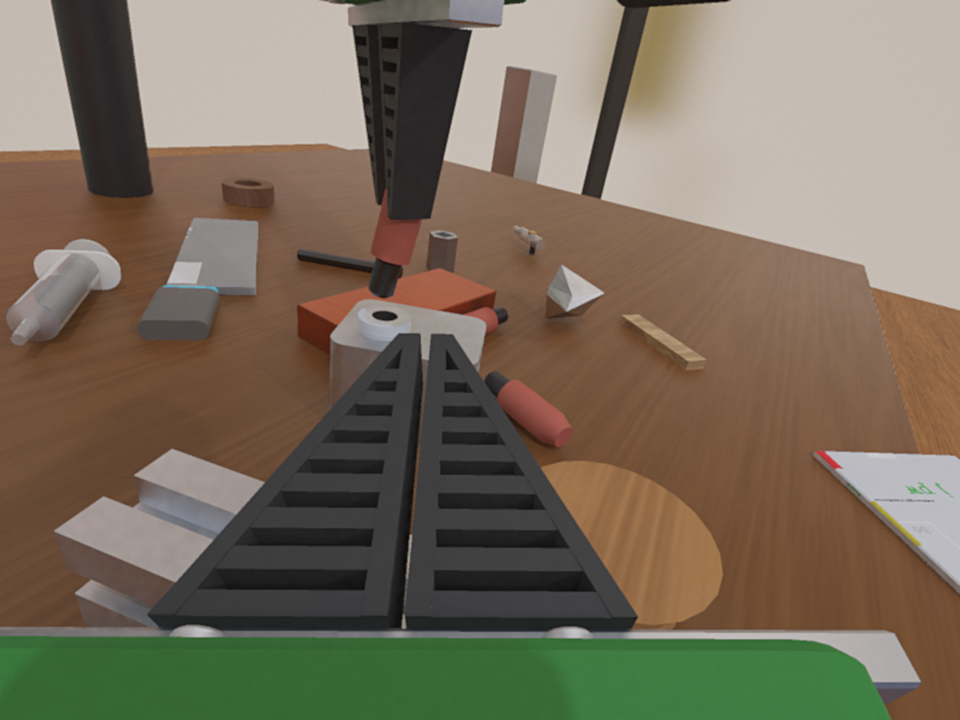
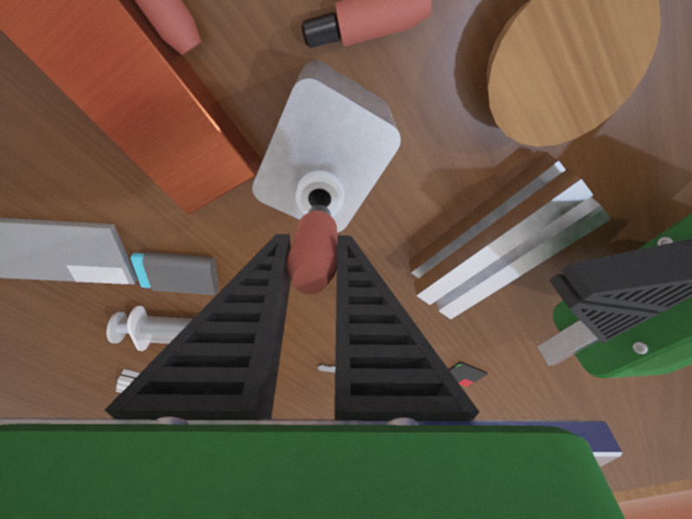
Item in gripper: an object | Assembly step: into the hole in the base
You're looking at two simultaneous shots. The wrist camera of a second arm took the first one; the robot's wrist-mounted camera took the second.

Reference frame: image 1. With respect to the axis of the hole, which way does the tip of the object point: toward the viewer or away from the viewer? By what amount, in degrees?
toward, 3°
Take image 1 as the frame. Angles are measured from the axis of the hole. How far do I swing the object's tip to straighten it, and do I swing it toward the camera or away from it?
3°, away from the camera
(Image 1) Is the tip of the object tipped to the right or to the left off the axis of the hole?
left
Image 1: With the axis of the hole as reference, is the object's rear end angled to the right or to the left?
right
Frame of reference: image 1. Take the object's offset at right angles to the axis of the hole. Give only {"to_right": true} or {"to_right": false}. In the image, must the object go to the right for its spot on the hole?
{"to_right": true}
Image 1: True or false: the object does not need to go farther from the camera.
False
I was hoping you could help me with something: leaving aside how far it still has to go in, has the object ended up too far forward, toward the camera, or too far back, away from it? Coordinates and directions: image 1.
forward
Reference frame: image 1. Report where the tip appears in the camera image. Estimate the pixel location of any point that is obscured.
[380, 294]
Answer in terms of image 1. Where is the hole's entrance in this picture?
[384, 315]
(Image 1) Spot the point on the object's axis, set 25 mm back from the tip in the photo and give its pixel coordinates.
[398, 225]
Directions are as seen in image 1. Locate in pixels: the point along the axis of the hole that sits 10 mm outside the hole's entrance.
[386, 289]
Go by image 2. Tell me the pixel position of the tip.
[319, 215]
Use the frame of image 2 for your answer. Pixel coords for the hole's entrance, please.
[319, 199]
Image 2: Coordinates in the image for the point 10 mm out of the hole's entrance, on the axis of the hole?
[318, 212]
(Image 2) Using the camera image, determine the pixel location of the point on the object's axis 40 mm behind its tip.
[311, 266]
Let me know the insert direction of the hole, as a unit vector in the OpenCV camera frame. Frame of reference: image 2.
[-0.01, -0.63, 0.77]
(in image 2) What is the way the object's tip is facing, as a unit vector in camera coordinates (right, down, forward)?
[-0.02, -0.47, 0.88]
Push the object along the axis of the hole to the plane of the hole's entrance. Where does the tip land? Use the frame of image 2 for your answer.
[320, 204]
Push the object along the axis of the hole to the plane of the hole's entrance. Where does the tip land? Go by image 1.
[378, 316]
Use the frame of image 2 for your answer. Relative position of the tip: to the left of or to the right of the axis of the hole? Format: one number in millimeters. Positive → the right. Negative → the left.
0.6
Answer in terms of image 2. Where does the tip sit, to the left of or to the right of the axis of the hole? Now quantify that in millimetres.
right, 0.6 mm
